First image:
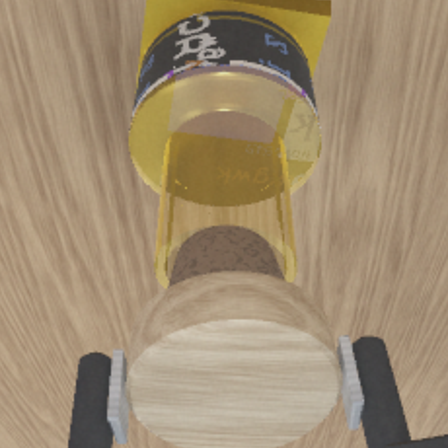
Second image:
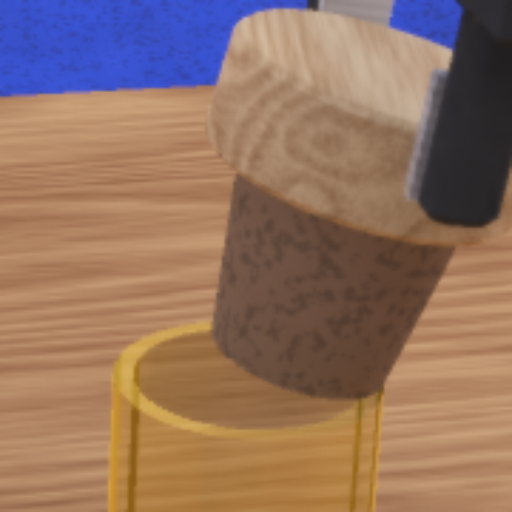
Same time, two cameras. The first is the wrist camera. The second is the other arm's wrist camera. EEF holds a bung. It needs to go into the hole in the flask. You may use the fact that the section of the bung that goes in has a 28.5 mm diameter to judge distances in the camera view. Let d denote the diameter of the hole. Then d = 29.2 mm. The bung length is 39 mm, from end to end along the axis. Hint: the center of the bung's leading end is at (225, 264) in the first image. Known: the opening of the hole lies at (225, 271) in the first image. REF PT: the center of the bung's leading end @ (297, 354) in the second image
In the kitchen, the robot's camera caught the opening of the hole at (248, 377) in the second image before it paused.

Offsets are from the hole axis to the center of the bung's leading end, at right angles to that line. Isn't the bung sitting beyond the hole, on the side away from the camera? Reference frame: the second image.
Yes
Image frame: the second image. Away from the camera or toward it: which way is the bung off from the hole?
away
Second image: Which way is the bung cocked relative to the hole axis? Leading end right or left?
left
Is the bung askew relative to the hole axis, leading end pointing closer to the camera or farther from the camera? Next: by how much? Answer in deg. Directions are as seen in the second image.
1° closer
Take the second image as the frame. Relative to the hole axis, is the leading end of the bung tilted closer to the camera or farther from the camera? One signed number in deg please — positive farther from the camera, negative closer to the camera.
-1
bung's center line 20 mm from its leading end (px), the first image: (229, 326)
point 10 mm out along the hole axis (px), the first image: (226, 305)
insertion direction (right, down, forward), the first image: [-0.05, -0.60, 0.80]
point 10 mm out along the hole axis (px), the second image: (253, 304)
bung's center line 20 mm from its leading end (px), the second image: (345, 212)
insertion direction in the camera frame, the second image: [-0.05, 0.95, 0.30]
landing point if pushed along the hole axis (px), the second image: (296, 374)
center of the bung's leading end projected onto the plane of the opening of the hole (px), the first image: (225, 255)
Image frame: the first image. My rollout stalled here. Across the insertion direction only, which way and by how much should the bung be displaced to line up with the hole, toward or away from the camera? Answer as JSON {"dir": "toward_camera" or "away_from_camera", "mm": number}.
{"dir": "away_from_camera", "mm": 6.2}
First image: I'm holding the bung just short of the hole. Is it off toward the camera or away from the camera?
It's off toward the camera.
